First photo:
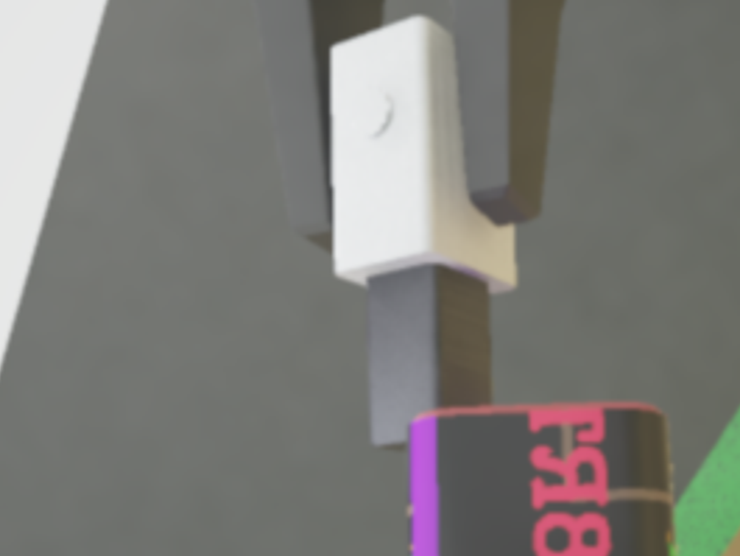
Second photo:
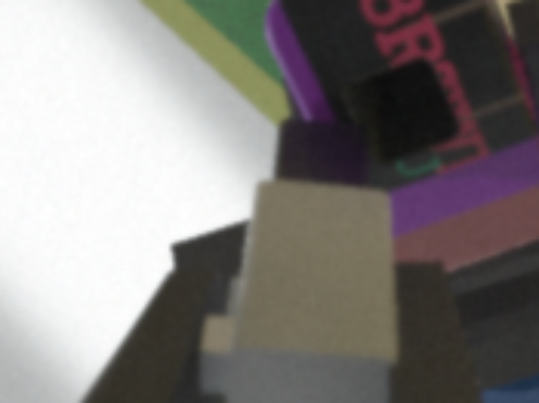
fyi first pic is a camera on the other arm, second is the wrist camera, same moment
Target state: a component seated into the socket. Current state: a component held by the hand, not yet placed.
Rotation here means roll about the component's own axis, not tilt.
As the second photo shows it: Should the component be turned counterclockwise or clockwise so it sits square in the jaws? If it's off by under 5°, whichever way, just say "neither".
counterclockwise

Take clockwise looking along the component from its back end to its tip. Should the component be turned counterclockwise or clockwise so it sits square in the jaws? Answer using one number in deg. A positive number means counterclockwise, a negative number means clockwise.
10

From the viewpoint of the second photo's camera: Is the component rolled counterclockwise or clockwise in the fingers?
clockwise

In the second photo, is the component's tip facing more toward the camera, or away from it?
away

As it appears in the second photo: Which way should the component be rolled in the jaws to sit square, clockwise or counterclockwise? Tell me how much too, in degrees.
counterclockwise, 10°
